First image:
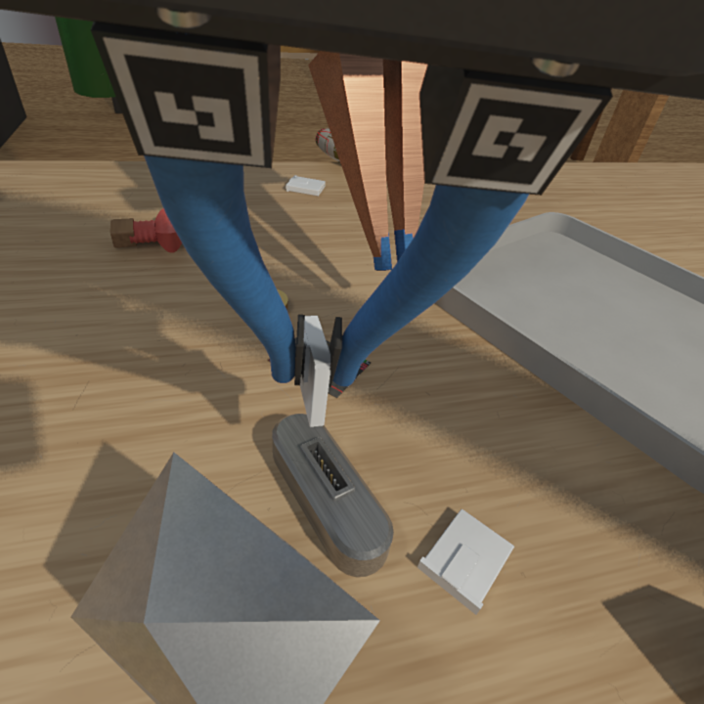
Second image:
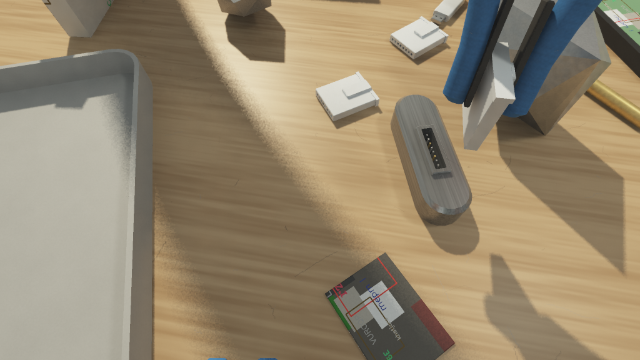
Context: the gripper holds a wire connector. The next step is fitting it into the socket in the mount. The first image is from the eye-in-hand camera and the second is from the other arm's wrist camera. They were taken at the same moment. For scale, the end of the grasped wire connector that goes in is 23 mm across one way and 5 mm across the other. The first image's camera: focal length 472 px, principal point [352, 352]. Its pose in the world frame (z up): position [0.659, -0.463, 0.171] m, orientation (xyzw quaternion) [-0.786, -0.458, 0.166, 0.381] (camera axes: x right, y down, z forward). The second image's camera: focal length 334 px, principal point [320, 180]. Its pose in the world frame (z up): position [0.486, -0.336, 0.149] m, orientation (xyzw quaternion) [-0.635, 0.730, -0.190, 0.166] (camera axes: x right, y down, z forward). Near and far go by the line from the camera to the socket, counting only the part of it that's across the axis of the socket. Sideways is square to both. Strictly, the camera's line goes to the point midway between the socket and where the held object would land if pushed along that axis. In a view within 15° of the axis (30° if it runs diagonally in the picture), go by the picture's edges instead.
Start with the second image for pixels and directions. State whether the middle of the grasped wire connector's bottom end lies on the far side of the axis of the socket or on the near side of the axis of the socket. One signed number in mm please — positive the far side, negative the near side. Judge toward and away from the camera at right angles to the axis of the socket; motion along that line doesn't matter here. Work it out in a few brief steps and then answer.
The second image: bottom at [469, 125], socket at [433, 147]
The first image: bottom at [310, 402], socket at [326, 465]
Let g be the gap along the axis, d the offset away from the second image's camera, and s the offset to the right in the second image
s ≈ 8.5 mm
In the second image it looks 13.1 mm out along the axis: 0.63 g + 0.78 d - 0.03 s = 13.1
In the first image it looks 21.3 mm out along the axis: 0.58 g - 0.81 d + 0.1 s = 21.3
Solving: g = 27.8 mm, d = -5.3 mm
Answer: -5.3
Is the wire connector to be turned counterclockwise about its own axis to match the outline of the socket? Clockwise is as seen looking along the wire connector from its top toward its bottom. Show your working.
Across its bottom, its midline runs from [462, 125] to [475, 126]
Matched to the socket, that would run from [463, 126] to [475, 124]
So it's rolled about 18° clockwise
Answer: yes
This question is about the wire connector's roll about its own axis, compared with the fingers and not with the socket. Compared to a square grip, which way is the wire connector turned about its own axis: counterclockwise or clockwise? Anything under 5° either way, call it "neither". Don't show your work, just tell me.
counterclockwise
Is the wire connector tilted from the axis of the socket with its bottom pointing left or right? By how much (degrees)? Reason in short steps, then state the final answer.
Bottom at [469, 125]
20 mm back along its center line: [490, 89]
If it were straight, that would be at [492, 88]
The difference has a component of 1.3 px left
At about 3.13 px/mm, that's 1.3 / 3.13 = 0.4 mm
Its top leans asin(0.4 / 20) = 1° that way, so its bottom points right
Answer: right, 1°
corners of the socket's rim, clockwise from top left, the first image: [306, 446], [318, 441], [348, 485], [336, 491]
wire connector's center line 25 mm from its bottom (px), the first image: [315, 348]
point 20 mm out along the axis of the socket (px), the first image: [329, 432]
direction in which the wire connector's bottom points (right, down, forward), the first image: [-0.12, 0.77, 0.63]
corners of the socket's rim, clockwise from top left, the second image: [421, 128], [431, 127], [446, 167], [435, 169]
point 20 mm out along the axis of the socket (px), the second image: [447, 120]
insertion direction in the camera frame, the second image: [0.00, 0.49, 0.87]
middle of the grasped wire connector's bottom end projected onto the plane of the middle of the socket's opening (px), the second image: [445, 163]
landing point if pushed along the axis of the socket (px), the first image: [308, 450]
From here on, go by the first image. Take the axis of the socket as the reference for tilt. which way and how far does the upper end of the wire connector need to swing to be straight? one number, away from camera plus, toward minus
-2°
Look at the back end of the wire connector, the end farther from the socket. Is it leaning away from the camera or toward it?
Away
